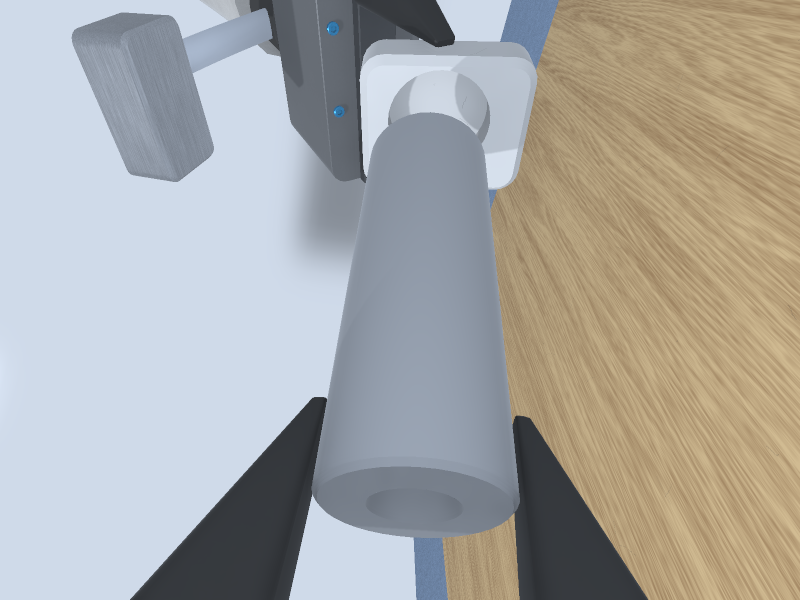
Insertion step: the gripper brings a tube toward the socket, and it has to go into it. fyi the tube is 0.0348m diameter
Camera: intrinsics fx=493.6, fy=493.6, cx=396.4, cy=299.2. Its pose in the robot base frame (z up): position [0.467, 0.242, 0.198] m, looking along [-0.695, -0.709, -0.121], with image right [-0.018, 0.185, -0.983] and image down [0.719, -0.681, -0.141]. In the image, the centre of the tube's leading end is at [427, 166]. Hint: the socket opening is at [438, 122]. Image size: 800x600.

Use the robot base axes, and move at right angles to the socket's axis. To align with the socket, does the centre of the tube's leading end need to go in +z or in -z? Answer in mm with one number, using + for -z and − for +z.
+4.4

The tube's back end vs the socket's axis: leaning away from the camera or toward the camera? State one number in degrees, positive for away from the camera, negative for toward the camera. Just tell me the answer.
+2.1

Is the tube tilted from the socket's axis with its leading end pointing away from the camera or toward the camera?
Toward

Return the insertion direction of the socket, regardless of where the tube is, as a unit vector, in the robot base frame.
[-1.00, 0.00, -0.01]

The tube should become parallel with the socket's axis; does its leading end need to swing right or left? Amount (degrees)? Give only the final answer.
2.3° left

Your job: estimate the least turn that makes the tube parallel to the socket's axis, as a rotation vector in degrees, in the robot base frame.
[0, 2, 3]
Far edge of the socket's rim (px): [440, 167]
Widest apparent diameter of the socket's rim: 103 px
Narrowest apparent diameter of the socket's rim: 96 px
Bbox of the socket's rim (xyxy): [388, 70, 490, 167]
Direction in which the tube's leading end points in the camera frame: [0.06, -0.74, 0.67]
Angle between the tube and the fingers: 5.3°
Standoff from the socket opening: 29.3 mm
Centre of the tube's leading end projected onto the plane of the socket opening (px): [425, 121]
